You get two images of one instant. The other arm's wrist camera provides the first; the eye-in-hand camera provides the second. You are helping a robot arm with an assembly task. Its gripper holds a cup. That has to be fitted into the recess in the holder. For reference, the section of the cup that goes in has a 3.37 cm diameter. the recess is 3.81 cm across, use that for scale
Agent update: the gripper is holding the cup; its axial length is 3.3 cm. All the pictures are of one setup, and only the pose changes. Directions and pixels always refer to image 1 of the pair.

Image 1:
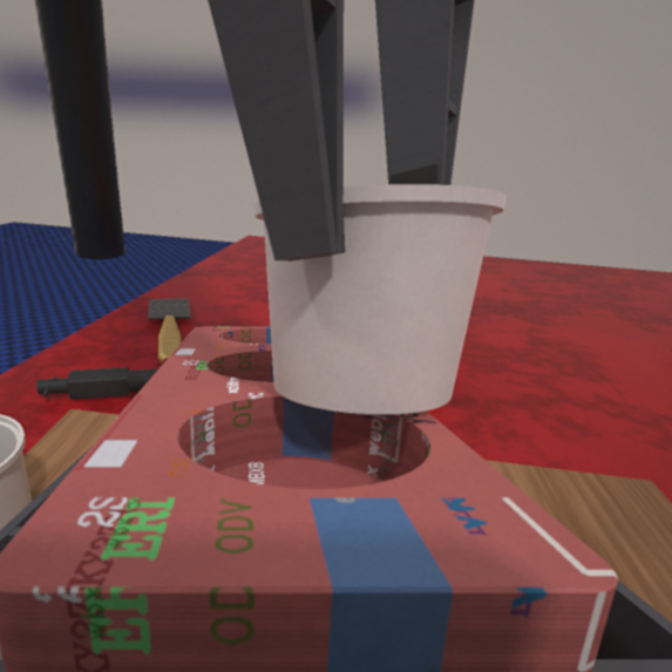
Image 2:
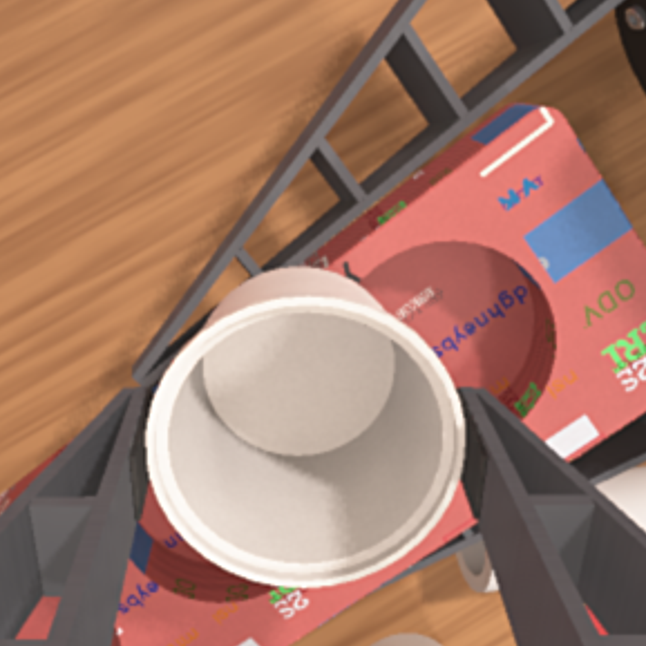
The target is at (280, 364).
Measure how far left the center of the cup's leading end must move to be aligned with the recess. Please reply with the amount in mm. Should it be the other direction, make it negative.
17.7
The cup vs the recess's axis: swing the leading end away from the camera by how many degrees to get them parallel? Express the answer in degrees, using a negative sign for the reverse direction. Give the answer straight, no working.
0

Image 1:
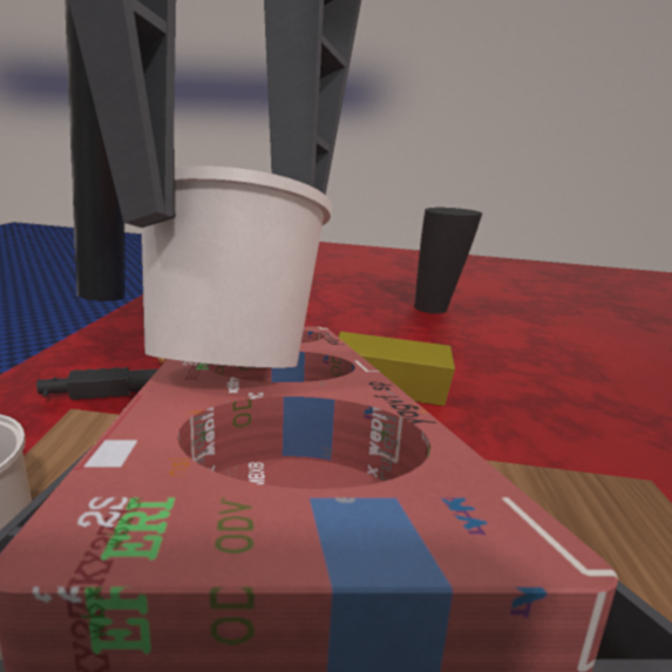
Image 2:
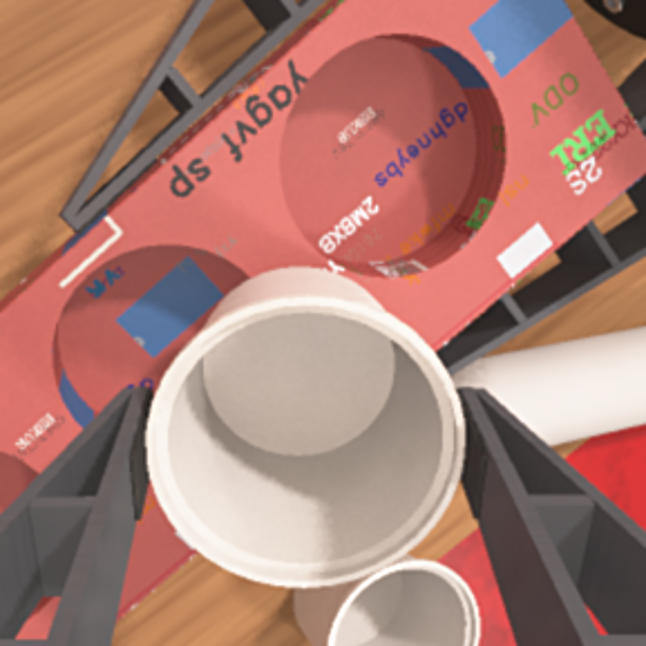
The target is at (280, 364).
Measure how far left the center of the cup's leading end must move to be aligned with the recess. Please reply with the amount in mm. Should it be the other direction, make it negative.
-14.1
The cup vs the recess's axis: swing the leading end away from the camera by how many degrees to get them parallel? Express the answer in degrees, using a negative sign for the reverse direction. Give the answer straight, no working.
8

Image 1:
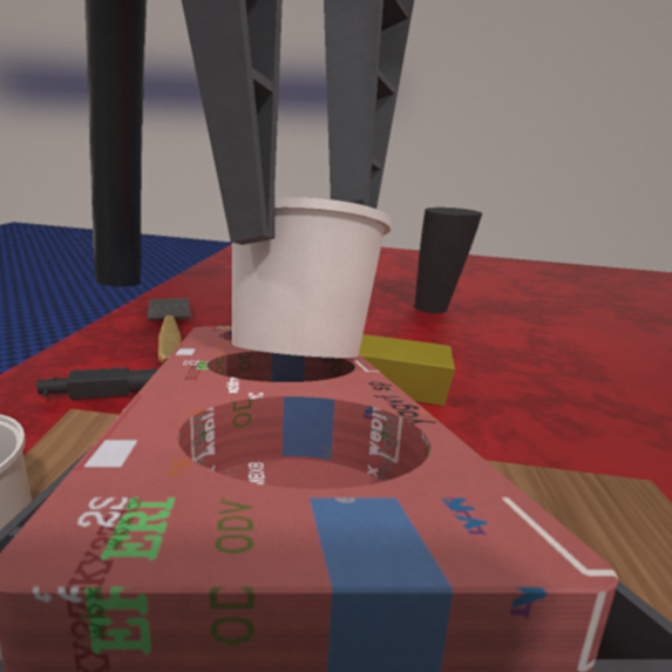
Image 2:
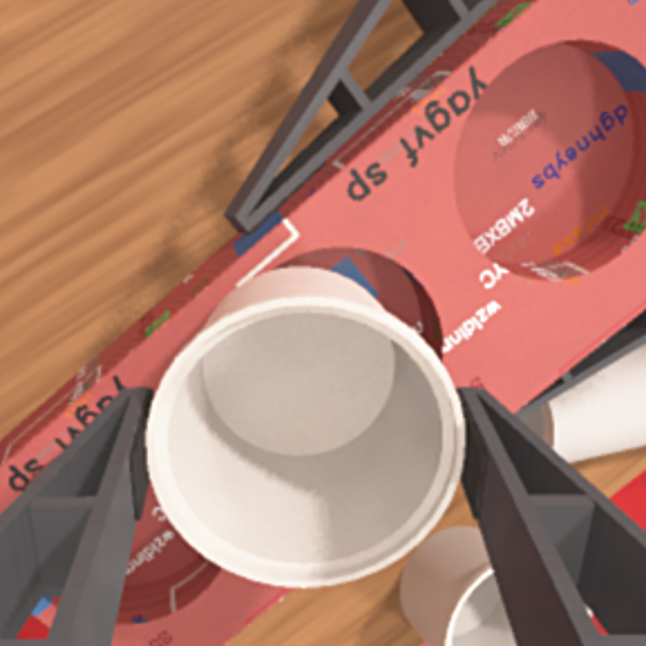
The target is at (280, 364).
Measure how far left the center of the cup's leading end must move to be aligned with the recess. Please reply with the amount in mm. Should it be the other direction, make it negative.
3.7
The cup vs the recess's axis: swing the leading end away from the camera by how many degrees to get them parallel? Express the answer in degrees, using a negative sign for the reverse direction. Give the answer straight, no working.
6
